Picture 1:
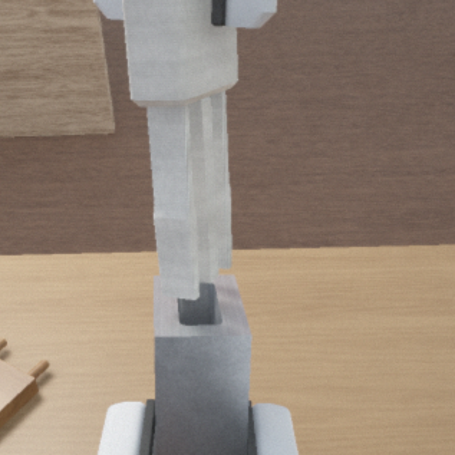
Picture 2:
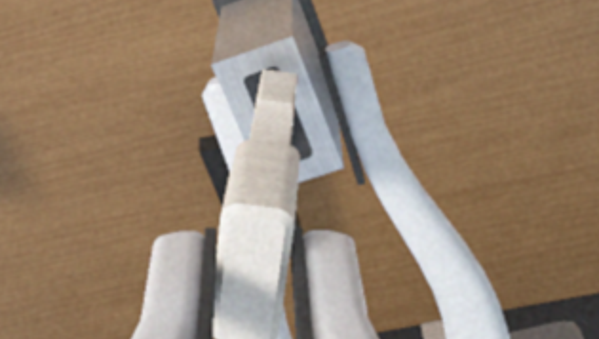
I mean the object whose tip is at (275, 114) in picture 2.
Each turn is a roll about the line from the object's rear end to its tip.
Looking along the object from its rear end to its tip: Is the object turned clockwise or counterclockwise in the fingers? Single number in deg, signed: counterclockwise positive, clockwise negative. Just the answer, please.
-6

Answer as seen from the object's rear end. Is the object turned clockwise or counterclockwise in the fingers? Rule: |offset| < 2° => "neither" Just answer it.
Clockwise

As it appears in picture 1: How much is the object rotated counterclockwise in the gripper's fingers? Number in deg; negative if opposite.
-6
